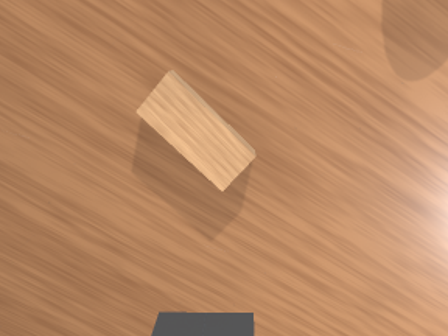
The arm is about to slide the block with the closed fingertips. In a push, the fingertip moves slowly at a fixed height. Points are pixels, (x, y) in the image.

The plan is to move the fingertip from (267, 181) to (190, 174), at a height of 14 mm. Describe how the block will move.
It slides, and turns clockwise by about 40° (seen from above).

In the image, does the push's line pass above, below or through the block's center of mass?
Below it

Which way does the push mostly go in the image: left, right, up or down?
left
